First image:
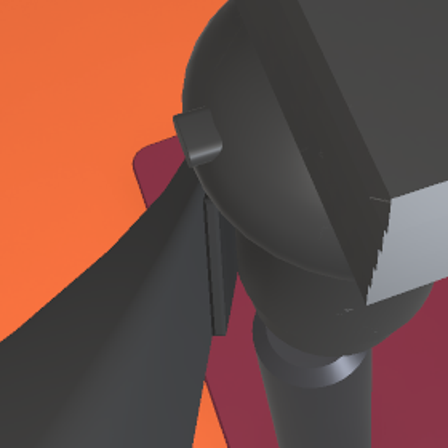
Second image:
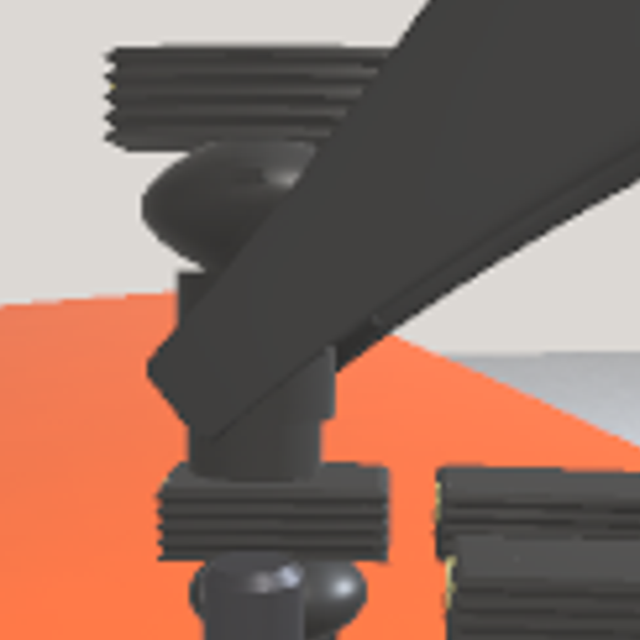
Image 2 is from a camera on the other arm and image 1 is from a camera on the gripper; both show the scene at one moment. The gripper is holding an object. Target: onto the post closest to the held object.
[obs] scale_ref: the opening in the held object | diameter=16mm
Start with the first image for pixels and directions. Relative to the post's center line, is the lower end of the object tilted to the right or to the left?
Left
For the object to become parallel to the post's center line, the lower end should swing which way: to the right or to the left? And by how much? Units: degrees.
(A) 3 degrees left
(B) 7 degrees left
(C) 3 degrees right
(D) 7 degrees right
D
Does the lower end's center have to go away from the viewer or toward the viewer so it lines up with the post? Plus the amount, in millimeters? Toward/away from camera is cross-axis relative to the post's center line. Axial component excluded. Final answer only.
Toward, 0.5 mm
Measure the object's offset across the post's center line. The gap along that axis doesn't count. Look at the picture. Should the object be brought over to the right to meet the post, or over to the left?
left
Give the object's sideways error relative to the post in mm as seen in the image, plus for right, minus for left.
+2.8 mm
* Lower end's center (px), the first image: (330, 276)
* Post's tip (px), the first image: (311, 322)
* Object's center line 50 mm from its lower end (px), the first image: (385, 22)
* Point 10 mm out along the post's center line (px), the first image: (307, 292)
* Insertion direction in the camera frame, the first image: [0.03, 0.57, 0.82]
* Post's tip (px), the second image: (251, 562)
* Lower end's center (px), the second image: (253, 472)
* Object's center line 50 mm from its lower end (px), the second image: (261, 122)
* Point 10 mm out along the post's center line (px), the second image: (249, 495)
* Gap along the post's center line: 12.7 mm
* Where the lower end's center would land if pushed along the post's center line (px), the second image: (255, 556)
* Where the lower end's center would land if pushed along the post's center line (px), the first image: (333, 317)
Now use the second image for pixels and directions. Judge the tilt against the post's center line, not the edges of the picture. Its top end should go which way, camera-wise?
Toward the camera.
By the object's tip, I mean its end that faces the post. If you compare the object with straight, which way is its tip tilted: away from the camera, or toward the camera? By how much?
Toward the camera, 6 degrees
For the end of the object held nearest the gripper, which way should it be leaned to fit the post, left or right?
left
